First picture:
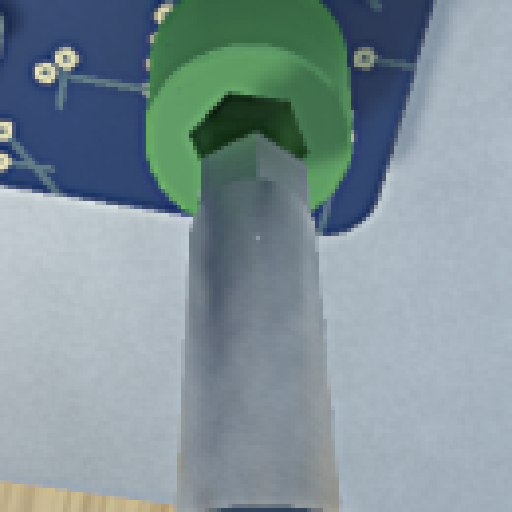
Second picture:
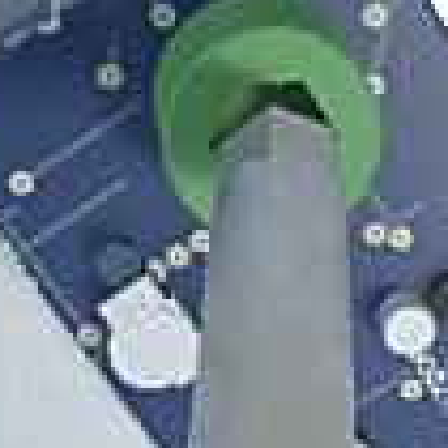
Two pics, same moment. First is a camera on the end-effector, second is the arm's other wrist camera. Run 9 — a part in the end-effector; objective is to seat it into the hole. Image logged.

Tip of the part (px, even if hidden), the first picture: (251, 186)
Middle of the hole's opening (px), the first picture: (249, 143)
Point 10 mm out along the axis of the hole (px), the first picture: (249, 210)
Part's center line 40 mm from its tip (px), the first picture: (256, 441)
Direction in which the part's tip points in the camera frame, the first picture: [0.00, -0.58, 0.82]
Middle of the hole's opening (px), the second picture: (273, 139)
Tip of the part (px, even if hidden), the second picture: (281, 162)
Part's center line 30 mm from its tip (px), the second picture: (275, 359)
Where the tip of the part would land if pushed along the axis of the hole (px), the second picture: (271, 138)
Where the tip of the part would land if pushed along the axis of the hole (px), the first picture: (251, 143)
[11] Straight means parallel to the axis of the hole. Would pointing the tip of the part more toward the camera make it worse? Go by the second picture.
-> Yes
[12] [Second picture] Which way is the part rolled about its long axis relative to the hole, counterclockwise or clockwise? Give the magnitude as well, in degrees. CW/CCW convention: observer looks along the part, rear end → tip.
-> Clockwise, 23 degrees
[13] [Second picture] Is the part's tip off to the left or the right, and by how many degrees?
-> The right, 9°
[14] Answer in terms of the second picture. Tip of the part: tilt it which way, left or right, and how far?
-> 9° to the left
